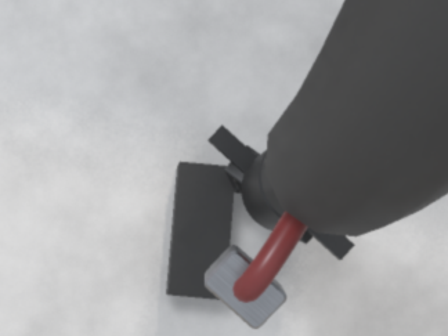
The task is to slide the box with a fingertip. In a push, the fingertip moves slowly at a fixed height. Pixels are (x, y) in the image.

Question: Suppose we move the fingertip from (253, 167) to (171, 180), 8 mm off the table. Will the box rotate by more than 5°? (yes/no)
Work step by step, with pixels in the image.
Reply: In the image, it goes mostly left.
The center of mass is at (200, 231).
The push's line passes above the center of mass.
Pushing left, above the center of mass, turns it counterclockwise.
Answer: yes
